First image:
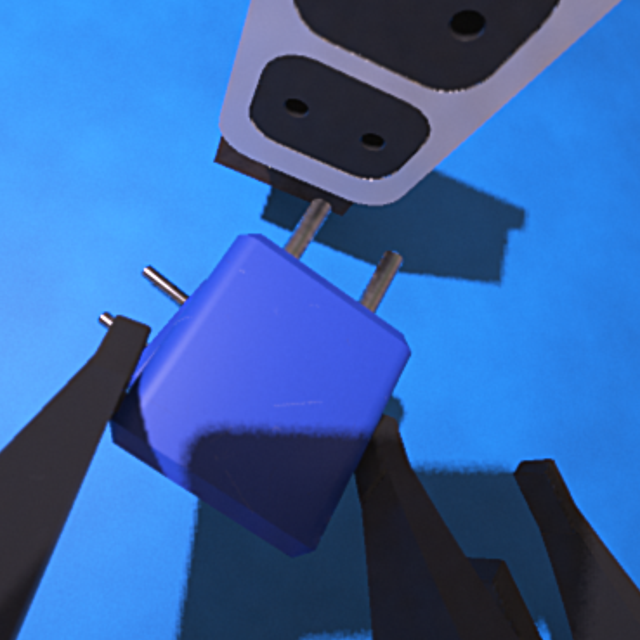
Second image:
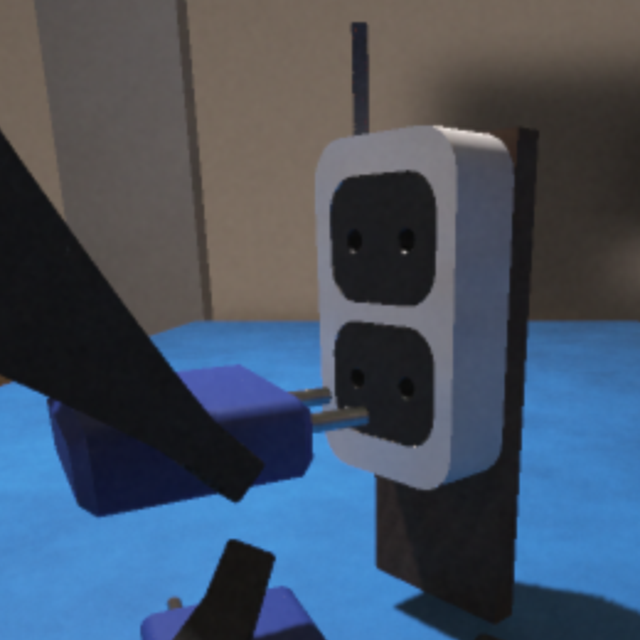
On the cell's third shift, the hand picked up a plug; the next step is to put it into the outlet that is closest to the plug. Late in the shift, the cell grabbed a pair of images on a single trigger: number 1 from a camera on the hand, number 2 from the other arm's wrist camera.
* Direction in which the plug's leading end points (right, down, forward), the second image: [0.86, -0.18, 0.48]
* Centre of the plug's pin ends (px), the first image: [359, 230]
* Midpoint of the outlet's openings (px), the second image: [380, 383]
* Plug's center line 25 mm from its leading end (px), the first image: [302, 325]

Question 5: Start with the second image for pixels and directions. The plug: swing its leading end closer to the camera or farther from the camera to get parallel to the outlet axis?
Farther

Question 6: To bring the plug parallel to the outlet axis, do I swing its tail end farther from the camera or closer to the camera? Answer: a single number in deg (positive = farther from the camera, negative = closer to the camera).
-13

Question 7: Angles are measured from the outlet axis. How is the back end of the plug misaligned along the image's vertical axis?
Tilted up

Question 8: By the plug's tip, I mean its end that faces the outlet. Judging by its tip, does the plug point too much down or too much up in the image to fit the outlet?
down

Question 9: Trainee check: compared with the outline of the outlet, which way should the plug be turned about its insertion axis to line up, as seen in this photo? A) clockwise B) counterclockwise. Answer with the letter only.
B
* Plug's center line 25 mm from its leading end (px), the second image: [242, 420]
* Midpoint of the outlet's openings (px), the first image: [334, 125]
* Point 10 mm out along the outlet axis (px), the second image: [352, 388]
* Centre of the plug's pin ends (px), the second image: [346, 404]

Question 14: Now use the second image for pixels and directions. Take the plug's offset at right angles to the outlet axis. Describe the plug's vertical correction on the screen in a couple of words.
Move it up

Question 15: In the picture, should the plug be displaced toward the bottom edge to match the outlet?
No
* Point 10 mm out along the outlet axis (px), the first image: [323, 161]
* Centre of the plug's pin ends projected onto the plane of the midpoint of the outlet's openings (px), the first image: [382, 147]

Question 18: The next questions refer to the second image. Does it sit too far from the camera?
No.
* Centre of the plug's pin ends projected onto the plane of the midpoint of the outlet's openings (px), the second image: [413, 390]

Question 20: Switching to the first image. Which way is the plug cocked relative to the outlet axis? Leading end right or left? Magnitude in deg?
13° right

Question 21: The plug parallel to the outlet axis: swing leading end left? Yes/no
Yes

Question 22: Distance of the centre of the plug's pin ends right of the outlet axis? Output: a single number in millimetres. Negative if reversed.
12

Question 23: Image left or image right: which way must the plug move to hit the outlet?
Image left
